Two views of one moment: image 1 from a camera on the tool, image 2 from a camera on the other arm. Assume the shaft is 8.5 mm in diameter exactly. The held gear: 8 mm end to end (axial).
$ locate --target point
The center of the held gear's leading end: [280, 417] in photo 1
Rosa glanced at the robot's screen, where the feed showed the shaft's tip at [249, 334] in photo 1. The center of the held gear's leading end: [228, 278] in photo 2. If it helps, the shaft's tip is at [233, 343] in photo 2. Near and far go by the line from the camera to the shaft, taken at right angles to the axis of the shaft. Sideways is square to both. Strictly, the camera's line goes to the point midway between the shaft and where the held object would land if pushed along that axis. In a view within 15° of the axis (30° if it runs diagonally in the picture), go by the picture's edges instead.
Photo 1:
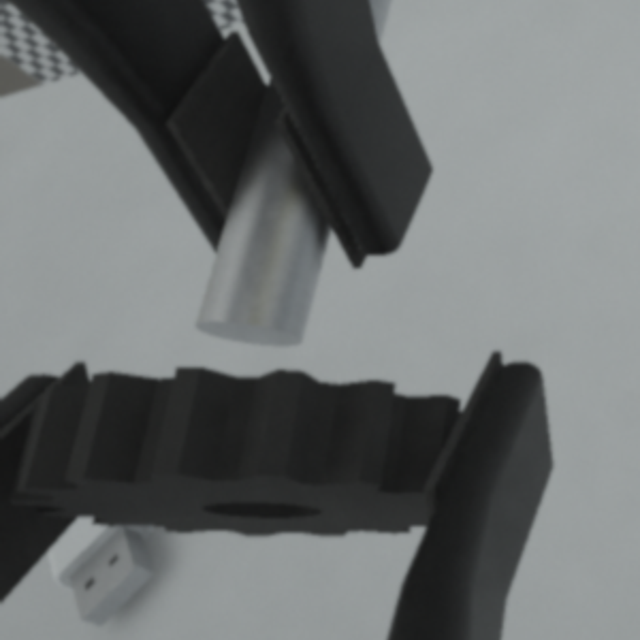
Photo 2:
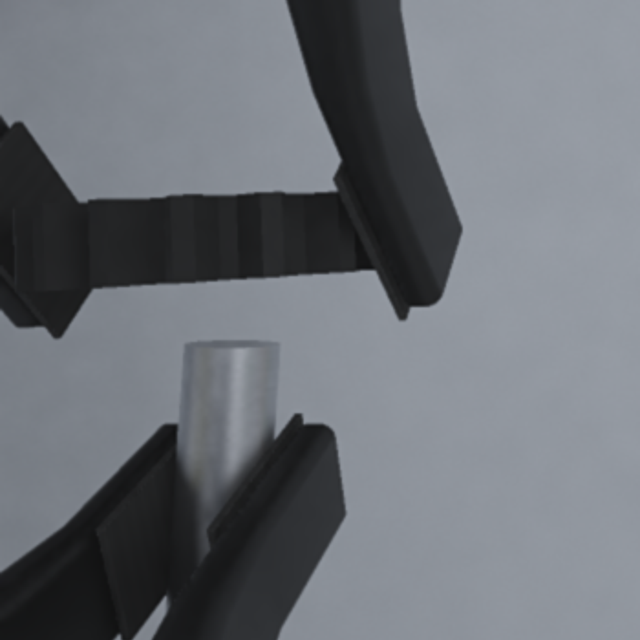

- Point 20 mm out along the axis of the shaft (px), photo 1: [177, 588]
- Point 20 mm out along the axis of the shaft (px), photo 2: [247, 138]
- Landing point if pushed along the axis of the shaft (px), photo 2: [224, 340]
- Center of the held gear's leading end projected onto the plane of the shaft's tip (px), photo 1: [299, 345]
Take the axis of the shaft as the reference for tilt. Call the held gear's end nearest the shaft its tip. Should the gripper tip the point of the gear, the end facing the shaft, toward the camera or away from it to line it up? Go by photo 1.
Toward the camera
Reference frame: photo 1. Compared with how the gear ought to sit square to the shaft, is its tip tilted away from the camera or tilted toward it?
Away from the camera
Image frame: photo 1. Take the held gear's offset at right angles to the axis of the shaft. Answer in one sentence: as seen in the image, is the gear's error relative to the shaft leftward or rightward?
Its error is rightward.
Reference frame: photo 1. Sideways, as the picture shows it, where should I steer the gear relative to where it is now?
Further left
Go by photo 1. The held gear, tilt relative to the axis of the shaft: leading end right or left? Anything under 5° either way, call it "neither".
neither
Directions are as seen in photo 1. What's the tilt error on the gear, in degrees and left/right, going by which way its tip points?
4° left
